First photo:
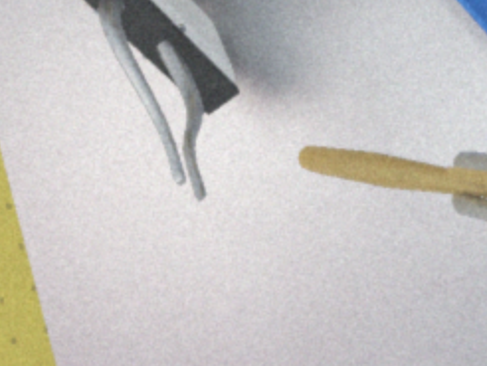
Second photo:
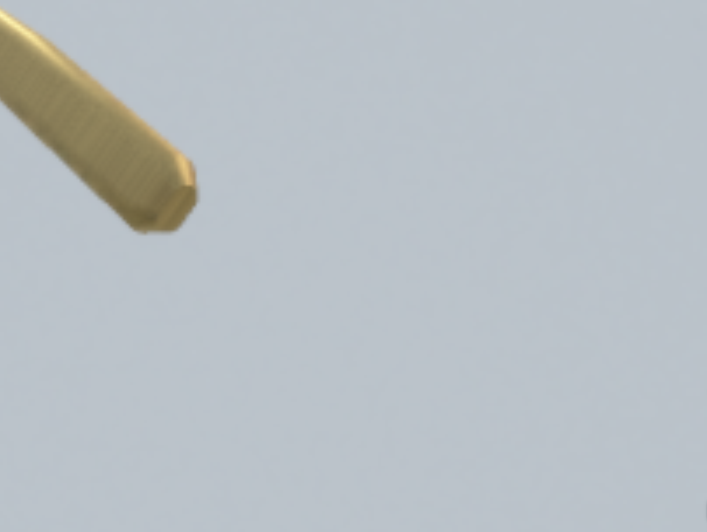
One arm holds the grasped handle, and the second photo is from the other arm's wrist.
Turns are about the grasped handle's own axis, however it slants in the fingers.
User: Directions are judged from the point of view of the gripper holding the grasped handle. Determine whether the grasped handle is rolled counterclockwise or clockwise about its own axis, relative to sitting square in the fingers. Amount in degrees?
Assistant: clockwise, 15°
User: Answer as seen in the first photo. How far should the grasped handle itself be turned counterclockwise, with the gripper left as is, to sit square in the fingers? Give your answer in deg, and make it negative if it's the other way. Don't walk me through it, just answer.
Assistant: 15
